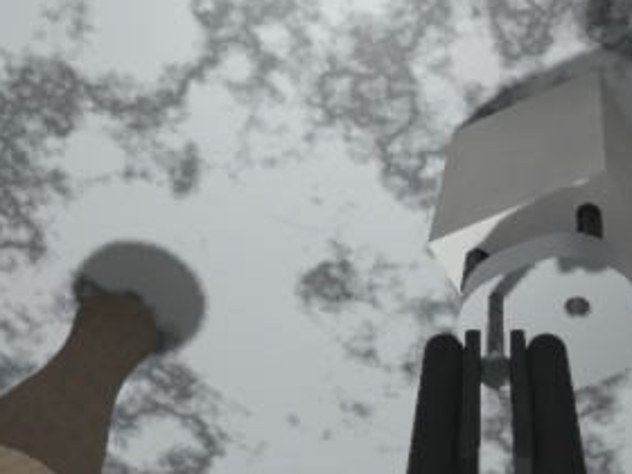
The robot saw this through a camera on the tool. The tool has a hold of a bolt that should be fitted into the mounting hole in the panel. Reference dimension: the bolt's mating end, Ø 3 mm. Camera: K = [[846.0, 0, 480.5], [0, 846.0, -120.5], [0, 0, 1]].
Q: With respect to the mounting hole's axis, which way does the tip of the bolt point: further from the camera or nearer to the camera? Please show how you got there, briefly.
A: Tip at (494, 300)
20 mm back along its center line: (495, 362)
If it were straight, that would be at (484, 394)
The difference has a component of 28.3 px nearer to the camera
At about 4.96 px/mm, that's 28.3 / 4.96 = 5.7 mm
Its tail end leans asin(5.7 / 20) = 17° that way, so its tip points further from the camera
Answer: Further
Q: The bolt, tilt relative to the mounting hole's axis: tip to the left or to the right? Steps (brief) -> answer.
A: Tip at (494, 300)
20 mm back along its center line: (495, 362)
If it were straight, that would be at (484, 394)
The difference has a component of 9.4 px to the right
At about 6.27 px/mm, that's 9.4 / 6.27 = 1.5 mm
Its tail end leans asin(1.5 / 20) = 4° that way, so its tip points to the left
Answer: Left
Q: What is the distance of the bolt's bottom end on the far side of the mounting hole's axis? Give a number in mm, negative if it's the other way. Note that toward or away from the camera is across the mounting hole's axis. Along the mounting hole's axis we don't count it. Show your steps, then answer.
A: Tip at (494, 300), mounting hole at (577, 307)
Gap along the axis ≈ 0.5 mm
Pushed straight in, it lands at (495, 297)
Its miss has a component of 2.8 px nearer to the camera
Scale that way ≈ 4.48 px/mm
Offset = 2.8 / 4.48 = 0.6 mm
Answer: -0.6
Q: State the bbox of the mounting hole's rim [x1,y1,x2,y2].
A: [566, 298, 589, 317]
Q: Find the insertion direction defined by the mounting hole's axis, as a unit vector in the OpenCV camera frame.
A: [0.10, -0.28, 0.96]
